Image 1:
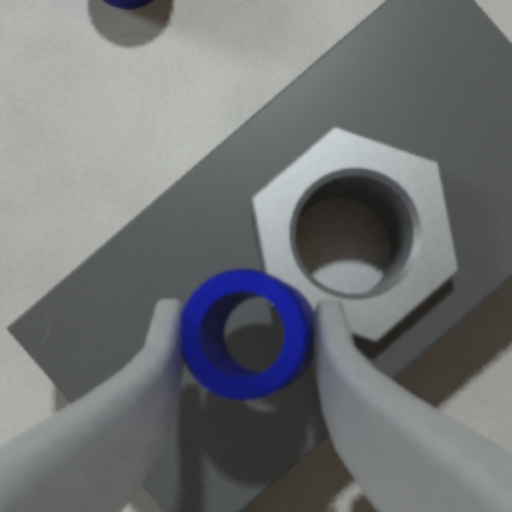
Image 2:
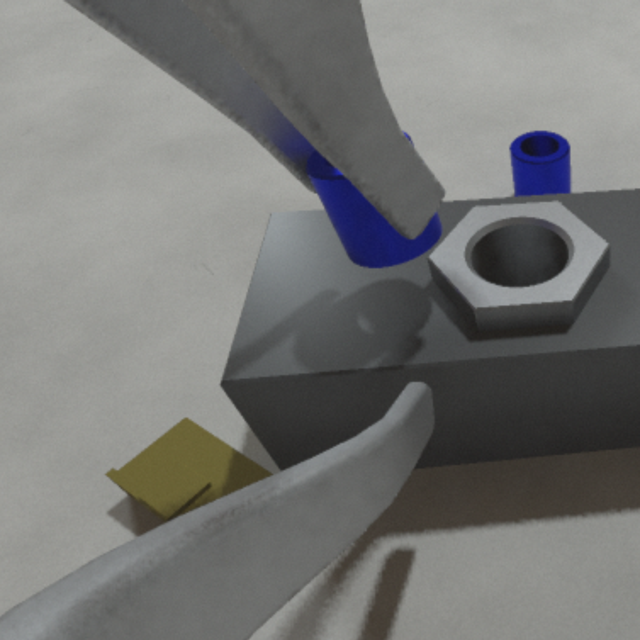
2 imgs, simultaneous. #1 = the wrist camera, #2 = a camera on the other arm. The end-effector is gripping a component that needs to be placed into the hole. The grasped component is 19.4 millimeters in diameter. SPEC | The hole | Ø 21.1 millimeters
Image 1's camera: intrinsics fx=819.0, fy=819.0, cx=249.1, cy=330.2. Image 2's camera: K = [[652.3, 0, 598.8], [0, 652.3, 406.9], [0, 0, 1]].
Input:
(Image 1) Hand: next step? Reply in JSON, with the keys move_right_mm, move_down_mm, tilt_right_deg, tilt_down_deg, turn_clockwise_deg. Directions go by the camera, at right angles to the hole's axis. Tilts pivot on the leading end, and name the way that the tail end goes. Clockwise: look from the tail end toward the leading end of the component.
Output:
{"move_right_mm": 16.7, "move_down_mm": -17.9, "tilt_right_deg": 10, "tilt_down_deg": 0, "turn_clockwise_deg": 0}
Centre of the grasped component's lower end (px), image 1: [261, 334]
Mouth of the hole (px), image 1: [355, 233]
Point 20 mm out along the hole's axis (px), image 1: [372, 217]
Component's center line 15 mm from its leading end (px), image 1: [245, 334]
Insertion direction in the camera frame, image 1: [0.00, 0.01, 1.00]
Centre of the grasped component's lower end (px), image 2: [395, 239]
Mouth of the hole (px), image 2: [519, 250]
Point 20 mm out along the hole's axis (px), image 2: [510, 165]
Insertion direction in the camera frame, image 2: [-0.01, 0.61, 0.79]
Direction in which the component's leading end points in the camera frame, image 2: [0.14, 0.68, 0.72]
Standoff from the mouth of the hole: 7.1 mm
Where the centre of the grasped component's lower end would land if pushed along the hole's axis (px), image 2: [403, 267]
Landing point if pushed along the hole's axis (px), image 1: [261, 334]

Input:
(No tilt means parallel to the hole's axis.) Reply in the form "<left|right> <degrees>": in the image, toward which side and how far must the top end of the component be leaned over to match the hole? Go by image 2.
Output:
right 6.6

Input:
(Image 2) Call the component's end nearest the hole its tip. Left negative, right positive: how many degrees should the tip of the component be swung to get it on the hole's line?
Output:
-6.6°

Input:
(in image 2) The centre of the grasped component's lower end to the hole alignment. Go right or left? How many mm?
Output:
Right, 24.4 mm

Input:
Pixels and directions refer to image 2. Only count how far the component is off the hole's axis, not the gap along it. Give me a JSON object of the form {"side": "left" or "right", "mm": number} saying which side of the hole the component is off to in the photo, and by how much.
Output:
{"side": "left", "mm": 24.4}

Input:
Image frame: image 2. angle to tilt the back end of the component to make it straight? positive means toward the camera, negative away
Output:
+7.6°

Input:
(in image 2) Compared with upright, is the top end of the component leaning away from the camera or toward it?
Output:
away
